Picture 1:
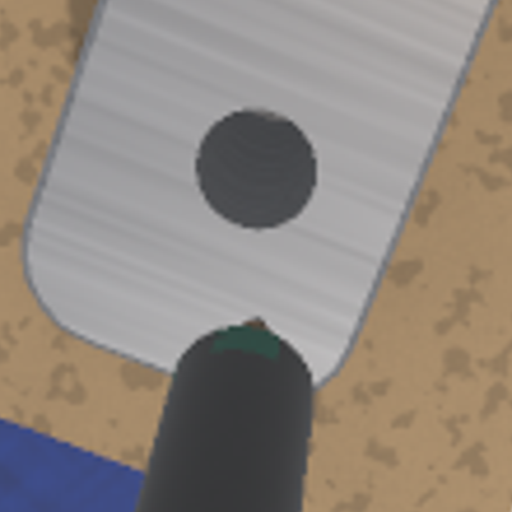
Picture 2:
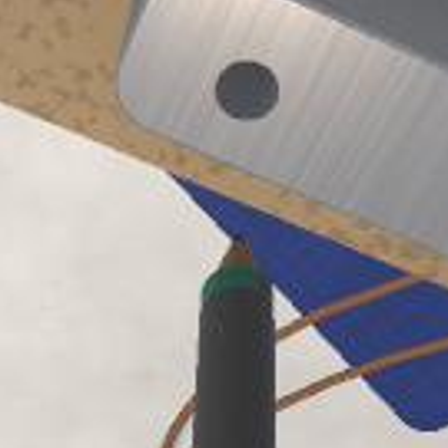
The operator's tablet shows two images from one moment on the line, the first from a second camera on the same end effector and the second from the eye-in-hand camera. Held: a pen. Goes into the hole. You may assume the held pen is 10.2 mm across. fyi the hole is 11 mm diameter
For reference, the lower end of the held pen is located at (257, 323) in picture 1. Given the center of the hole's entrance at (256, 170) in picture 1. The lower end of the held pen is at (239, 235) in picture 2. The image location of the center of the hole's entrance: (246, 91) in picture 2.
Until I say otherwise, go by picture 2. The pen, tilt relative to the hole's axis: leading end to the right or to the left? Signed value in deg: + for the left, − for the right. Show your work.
Leading end at (239, 235)
30 mm back along its center line: (236, 353)
If it were straight, that would be at (231, 352)
The difference has a component of 5.0 px to the right
At about 7.62 px/mm, that's 5.0 / 7.62 = 0.7 mm
Its rear end leans asin(0.7 / 30) = 1° that way, so its leading end points to the left
Answer: 1
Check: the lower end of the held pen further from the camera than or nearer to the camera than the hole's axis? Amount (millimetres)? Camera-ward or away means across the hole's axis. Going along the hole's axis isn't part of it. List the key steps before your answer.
Picture 2: leading end at (239, 235), hole at (246, 91)
Picture 1: leading end at (257, 323), hole at (256, 170)
Let g be the gap along the axis, d the offset away from picture 2's camera, and s the offset to the right in picture 2
s ≈ 0.3 mm
In picture 2 it looks 20.6 mm out along the axis: 0.42 g + 0.91 d = 20.6
In picture 1 it looks 2.6 mm across the axis (right is positive): 0.97 d - 0.23 s = 2.6
Solving: g = 43.1 mm, d = 2.8 mm
Answer: 2.8 mm further
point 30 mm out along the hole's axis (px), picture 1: (232, 273)
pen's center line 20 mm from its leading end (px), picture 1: (239, 413)
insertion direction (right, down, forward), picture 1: [0.00, -0.50, 0.87]
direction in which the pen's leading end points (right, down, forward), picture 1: [0.00, -0.48, 0.88]
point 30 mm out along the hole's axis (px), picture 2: (241, 175)
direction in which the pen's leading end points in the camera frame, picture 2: [0.02, -0.66, 0.75]
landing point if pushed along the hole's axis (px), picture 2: (247, 106)
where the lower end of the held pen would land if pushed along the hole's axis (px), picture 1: (287, 167)
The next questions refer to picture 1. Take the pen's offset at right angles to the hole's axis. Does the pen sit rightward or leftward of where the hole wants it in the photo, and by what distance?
Rightward, 2.7 mm
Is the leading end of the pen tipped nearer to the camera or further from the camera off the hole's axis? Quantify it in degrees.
1° further
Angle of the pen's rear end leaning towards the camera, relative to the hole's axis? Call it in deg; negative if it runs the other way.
1
